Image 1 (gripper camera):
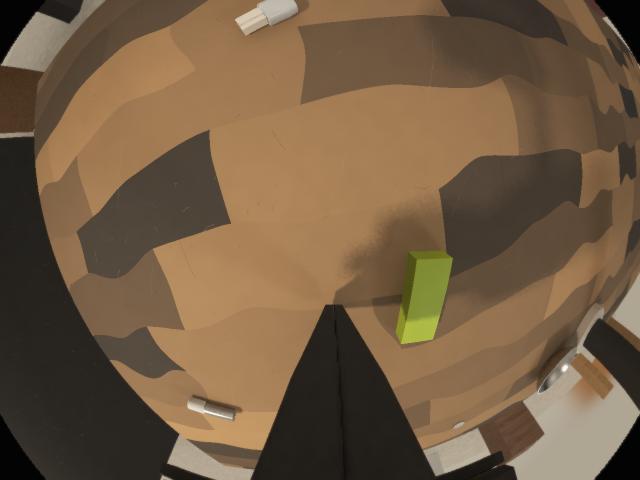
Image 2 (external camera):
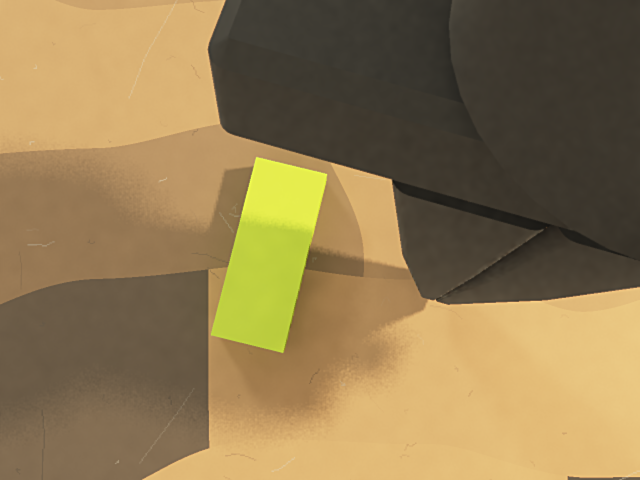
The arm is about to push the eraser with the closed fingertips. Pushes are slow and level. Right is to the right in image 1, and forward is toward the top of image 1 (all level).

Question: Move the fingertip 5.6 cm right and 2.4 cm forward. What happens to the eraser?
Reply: It slides, and turns clockwise by about 30° (seen from above).
